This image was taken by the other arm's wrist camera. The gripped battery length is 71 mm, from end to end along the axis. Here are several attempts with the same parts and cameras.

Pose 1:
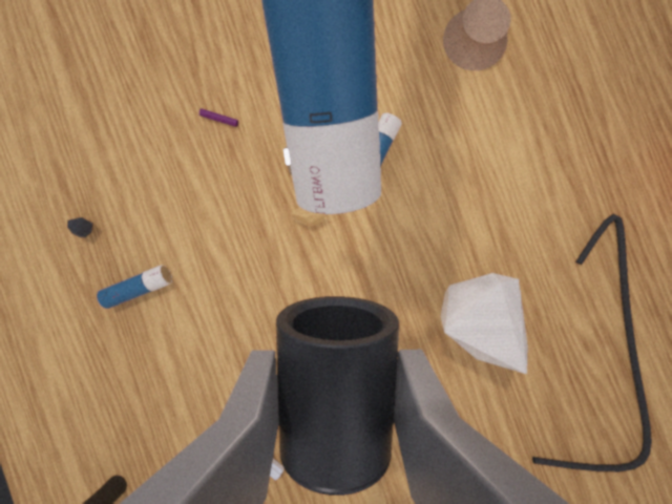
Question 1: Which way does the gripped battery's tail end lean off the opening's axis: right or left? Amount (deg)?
left, 7 degrees
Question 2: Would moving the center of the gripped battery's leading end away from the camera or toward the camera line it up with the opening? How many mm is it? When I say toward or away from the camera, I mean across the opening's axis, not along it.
toward, 2.7 mm
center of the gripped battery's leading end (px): (338, 196)
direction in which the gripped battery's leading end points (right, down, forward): [0.11, 0.84, 0.54]

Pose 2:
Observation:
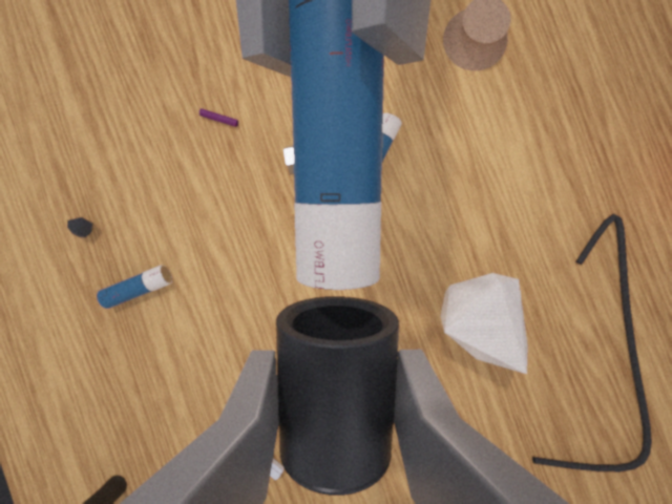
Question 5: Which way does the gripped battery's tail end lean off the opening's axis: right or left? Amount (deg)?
left, 1 degree
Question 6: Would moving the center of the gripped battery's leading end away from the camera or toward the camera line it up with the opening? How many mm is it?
away, 0.1 mm
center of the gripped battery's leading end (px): (338, 278)
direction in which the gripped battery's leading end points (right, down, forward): [0.01, 0.98, 0.21]

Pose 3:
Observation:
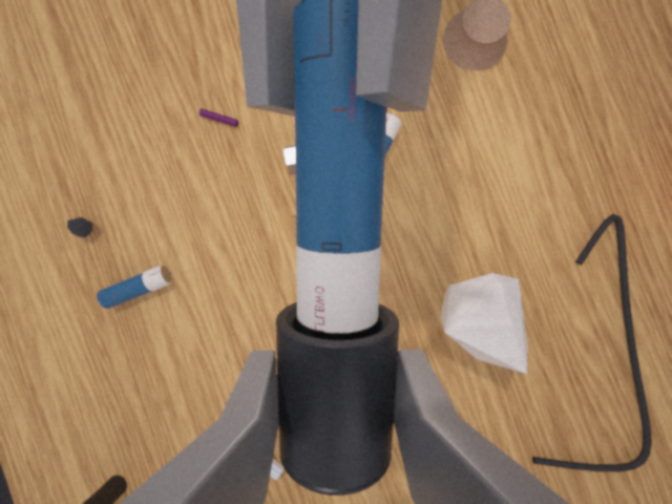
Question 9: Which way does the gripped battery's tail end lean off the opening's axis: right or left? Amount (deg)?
0 degrees
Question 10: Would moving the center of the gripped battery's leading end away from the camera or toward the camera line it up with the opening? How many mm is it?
0.0 mm
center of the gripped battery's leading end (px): (337, 316)
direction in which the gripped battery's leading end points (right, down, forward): [-0.01, 0.97, 0.25]

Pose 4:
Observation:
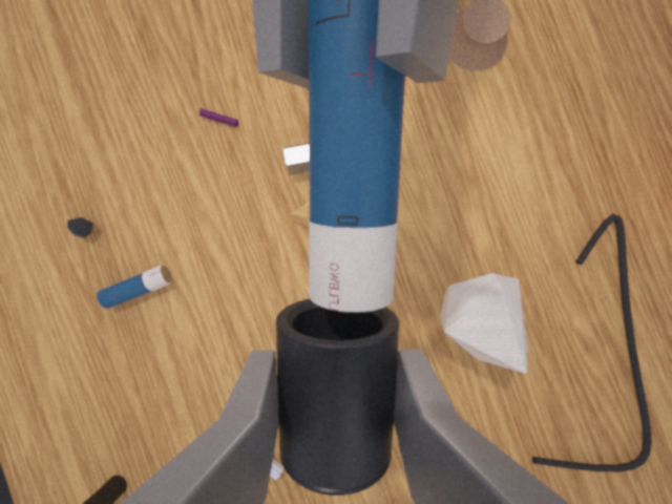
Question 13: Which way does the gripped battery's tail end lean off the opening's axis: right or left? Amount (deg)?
0 degrees
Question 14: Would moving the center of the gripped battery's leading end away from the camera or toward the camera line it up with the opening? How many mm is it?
away, 1.8 mm
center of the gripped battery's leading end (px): (351, 296)
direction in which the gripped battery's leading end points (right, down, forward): [-0.01, 0.97, 0.25]

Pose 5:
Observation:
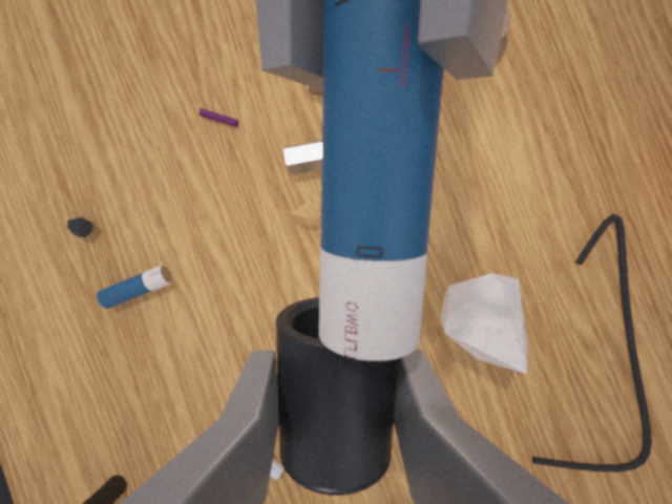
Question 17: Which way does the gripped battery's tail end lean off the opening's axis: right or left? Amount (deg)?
right, 1 degree
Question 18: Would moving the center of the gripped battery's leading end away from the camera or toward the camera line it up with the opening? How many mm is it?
away, 17.1 mm
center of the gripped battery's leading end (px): (368, 336)
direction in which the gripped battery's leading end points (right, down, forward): [-0.02, 0.97, 0.26]

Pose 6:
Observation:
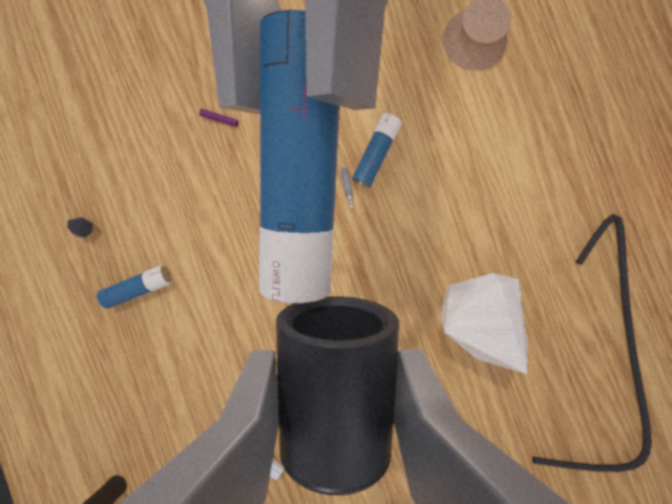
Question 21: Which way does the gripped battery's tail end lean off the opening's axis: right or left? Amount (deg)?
right, 2 degrees
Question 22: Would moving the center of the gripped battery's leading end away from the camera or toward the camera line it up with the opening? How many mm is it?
toward, 14.1 mm
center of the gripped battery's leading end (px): (295, 290)
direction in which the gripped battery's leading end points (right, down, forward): [-0.05, 0.97, 0.24]

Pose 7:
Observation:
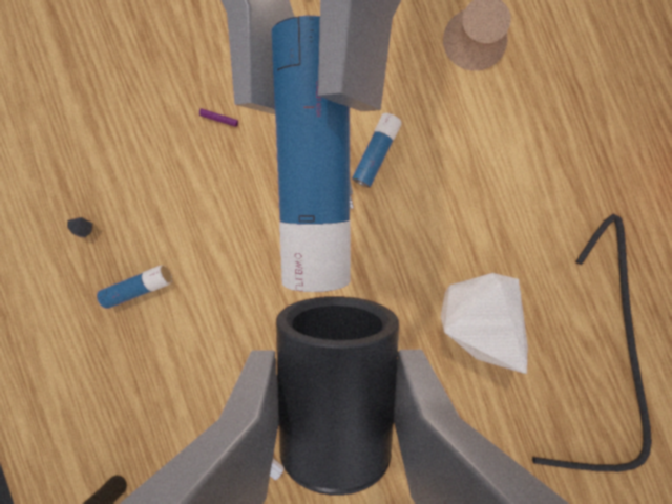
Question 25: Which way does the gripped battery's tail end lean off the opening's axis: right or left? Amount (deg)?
left, 1 degree
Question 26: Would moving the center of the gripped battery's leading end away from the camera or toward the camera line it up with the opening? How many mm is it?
toward, 18.5 mm
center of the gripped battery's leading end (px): (316, 282)
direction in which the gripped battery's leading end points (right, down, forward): [0.01, 0.98, 0.21]

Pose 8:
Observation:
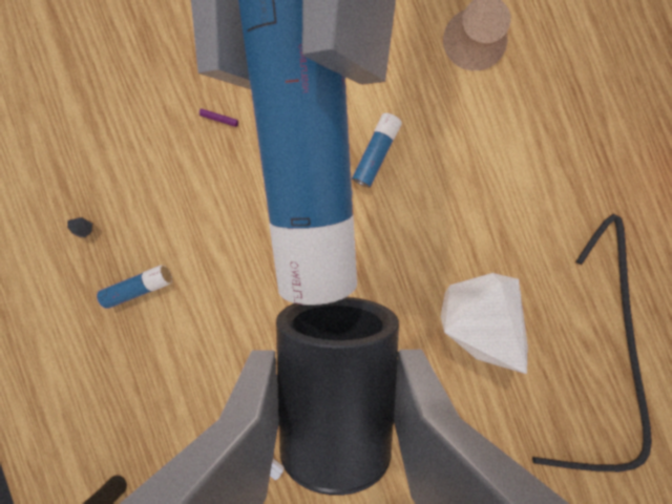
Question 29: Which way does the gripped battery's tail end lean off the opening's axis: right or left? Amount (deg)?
left, 5 degrees
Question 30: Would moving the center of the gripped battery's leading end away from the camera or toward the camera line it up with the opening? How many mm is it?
toward, 4.0 mm
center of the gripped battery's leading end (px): (317, 287)
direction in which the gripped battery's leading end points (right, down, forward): [0.08, 0.93, 0.35]
